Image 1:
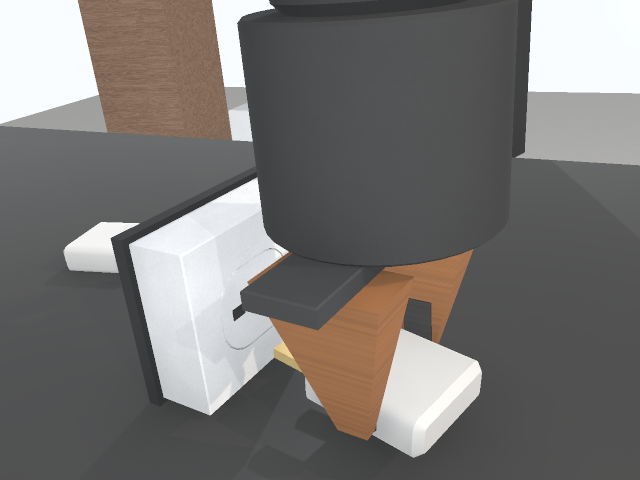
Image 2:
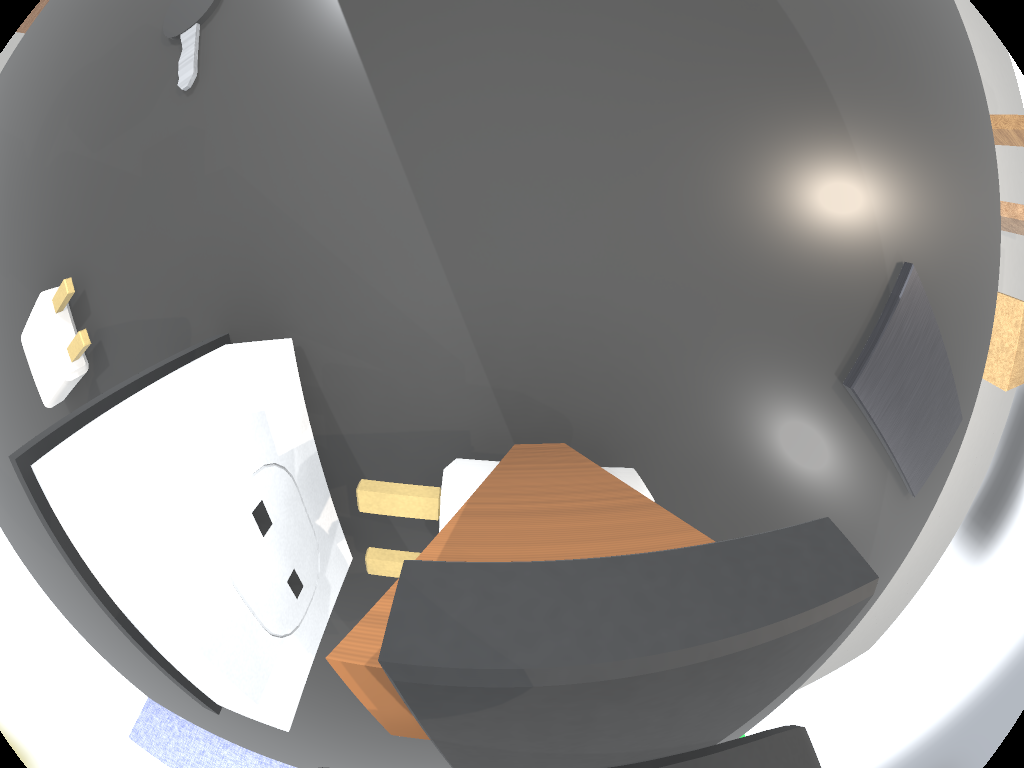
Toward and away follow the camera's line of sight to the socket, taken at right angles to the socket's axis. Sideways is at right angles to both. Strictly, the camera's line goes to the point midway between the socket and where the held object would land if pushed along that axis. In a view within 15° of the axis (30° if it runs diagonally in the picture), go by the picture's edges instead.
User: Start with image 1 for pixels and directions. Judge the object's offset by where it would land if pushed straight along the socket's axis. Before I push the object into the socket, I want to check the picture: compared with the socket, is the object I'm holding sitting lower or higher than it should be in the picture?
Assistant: lower
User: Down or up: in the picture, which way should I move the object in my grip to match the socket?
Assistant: up
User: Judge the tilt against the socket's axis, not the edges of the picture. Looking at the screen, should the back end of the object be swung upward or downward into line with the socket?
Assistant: upward
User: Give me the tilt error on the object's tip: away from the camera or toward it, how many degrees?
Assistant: Away from the camera, 4°
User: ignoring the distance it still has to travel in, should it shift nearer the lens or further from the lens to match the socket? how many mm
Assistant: nearer the lens, 6.7 mm
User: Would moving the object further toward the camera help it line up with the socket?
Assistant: Yes
